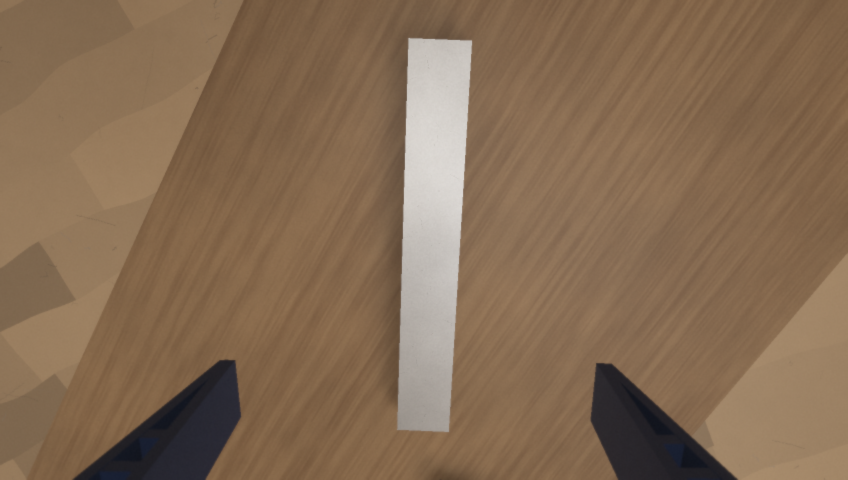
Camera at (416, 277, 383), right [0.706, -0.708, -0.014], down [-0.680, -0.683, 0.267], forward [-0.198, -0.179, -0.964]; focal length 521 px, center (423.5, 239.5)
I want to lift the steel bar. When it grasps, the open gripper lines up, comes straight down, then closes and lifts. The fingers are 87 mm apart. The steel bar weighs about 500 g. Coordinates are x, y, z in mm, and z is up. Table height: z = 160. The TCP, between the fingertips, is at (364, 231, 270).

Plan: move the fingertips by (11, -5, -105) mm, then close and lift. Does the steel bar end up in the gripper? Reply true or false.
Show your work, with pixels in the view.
Open fingertips: (348, 251) and (547, 252)
Their height above the table: 5 mm
Way in: clear.
The fingers overlap it by 11 mm from their tips.
Width at the pads: 23 mm
Once gripped, the pads press on it head-on.
Weight: about 500 g
Center of mass: (430, 249), 2 mm horizontally from the middle of where it's gripped
The pads can hold that.
Answer: true

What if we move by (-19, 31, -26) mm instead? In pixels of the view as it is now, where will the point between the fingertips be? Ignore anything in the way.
(294, 316)

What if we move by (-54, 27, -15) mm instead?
(216, 421)
